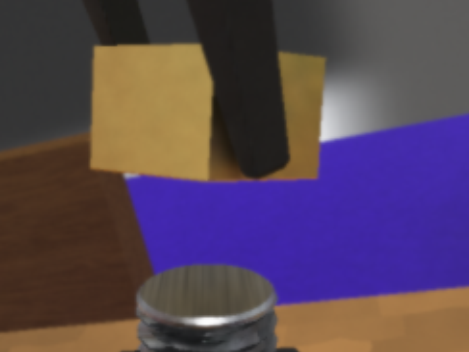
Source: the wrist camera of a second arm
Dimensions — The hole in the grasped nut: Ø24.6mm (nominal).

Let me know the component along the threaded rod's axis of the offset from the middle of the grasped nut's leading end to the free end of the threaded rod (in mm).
17.2 mm

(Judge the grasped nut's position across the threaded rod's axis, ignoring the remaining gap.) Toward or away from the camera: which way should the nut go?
Toward the camera

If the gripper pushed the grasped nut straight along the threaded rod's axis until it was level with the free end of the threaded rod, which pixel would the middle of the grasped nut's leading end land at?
[204, 254]

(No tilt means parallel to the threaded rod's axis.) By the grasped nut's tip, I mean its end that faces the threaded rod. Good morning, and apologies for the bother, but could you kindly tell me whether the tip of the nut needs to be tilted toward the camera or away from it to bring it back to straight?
Away

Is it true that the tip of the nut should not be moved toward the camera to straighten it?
Yes

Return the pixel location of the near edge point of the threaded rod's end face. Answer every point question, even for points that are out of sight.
[206, 318]

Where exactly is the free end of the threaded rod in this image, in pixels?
[206, 288]

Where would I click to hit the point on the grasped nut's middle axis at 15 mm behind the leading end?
[206, 87]

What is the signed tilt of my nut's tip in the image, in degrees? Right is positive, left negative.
-4°

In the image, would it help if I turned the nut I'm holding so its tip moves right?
Yes

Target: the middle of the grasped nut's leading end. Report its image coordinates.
[202, 167]
